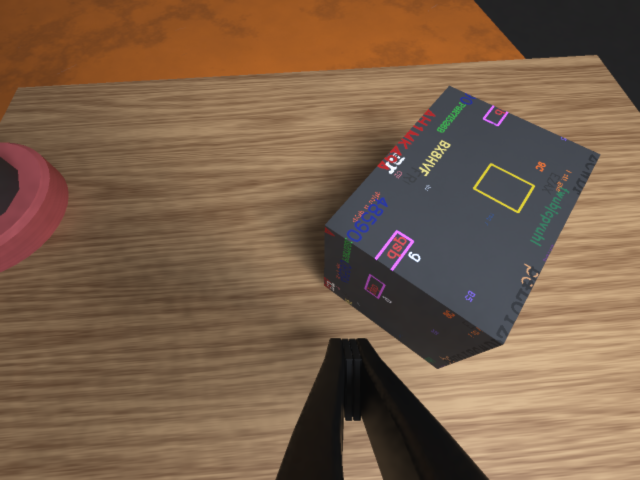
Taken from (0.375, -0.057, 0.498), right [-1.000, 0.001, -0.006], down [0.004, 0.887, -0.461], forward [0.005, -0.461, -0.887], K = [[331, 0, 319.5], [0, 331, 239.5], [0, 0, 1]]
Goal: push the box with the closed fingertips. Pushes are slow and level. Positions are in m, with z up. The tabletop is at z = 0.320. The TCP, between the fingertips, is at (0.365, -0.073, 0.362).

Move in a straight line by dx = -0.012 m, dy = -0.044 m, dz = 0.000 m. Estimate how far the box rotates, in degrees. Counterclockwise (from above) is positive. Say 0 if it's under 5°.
-12

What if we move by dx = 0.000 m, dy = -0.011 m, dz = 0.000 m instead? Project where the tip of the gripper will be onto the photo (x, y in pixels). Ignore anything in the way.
(347, 334)

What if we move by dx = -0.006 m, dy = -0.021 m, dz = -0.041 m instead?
(353, 331)

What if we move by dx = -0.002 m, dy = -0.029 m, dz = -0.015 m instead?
(347, 303)

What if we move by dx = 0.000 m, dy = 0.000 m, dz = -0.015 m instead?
(345, 368)
